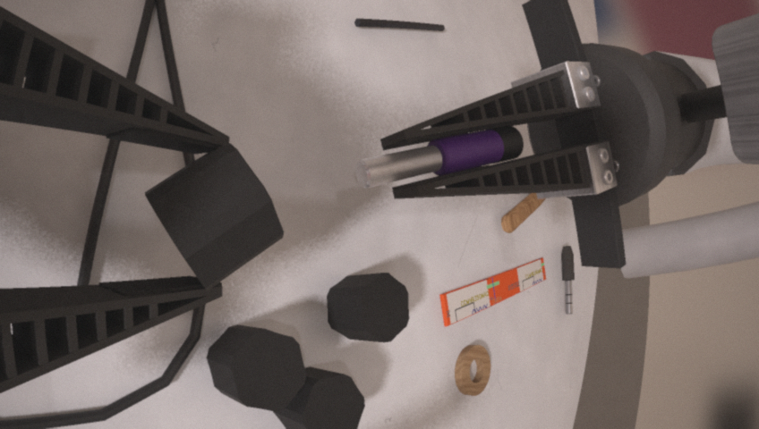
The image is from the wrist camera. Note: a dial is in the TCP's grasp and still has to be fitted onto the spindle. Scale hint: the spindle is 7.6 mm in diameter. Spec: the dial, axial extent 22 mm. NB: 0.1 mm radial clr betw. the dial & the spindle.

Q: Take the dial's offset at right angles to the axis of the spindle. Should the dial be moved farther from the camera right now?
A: No

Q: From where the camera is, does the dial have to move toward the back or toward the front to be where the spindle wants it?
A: front

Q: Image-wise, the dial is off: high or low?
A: High

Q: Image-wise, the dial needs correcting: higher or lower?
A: Lower

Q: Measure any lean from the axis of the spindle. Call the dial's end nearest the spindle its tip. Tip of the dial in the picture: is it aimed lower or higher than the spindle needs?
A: higher
